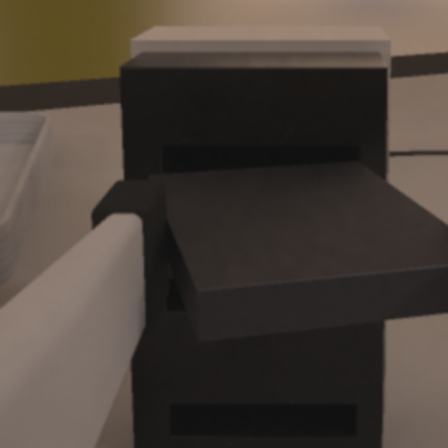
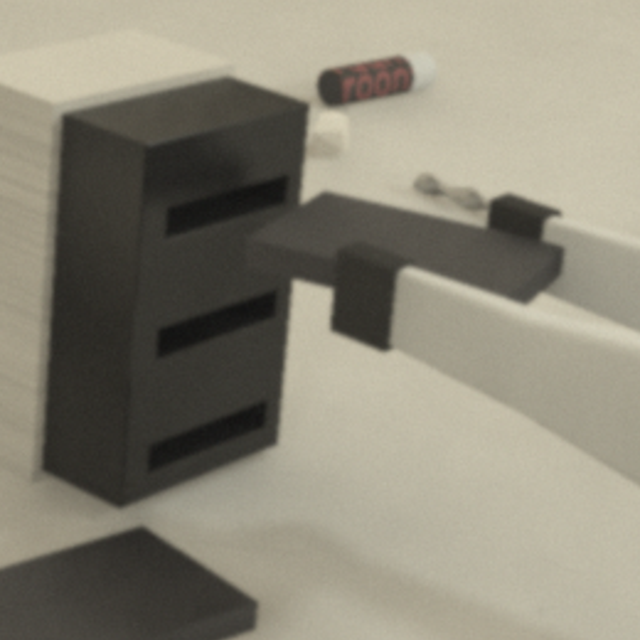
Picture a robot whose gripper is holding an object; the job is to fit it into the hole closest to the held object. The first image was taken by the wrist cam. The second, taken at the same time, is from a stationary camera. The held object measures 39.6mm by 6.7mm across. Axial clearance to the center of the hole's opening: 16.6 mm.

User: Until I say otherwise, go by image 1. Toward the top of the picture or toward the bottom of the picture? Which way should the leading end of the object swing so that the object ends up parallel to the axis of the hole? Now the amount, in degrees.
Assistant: 0.4° up
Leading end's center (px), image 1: (256, 185)
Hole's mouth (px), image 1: (260, 164)
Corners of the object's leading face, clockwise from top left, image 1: (148, 174), (357, 160), (357, 194), (149, 210)
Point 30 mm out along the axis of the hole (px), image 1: (250, 205)
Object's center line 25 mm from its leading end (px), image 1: (289, 223)
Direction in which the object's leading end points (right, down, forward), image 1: [-0.27, -0.17, 0.95]
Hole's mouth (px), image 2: (228, 206)
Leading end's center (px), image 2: (284, 227)
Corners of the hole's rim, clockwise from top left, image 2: (167, 208), (288, 174), (286, 204), (165, 240)
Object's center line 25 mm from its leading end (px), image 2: (388, 252)
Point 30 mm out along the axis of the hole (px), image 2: (330, 245)
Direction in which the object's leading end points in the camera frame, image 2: [-0.90, -0.21, 0.37]
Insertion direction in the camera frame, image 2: [-0.76, -0.28, 0.59]
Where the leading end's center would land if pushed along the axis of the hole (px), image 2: (229, 206)
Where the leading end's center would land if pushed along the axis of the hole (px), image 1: (261, 163)
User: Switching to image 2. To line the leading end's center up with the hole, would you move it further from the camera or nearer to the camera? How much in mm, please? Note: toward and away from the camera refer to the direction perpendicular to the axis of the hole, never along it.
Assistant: 0 mm
